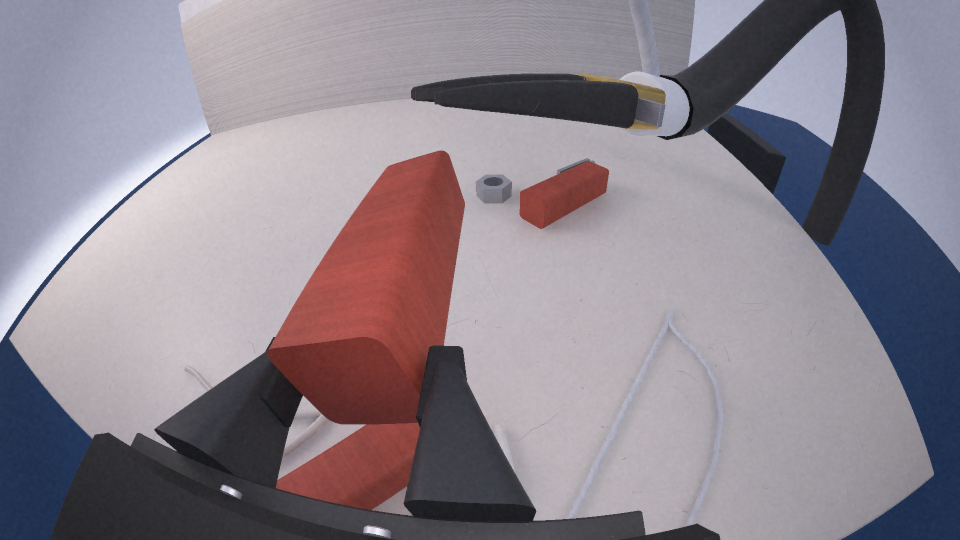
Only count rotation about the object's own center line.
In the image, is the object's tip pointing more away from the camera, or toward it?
away
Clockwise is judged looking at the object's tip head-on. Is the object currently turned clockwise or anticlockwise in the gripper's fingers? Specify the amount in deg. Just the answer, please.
13° clockwise
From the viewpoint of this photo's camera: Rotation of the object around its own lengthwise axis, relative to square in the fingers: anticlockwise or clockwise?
anticlockwise
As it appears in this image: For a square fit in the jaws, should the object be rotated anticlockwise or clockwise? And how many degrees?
13° clockwise
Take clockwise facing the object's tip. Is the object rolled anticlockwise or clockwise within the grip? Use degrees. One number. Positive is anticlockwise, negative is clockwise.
-13
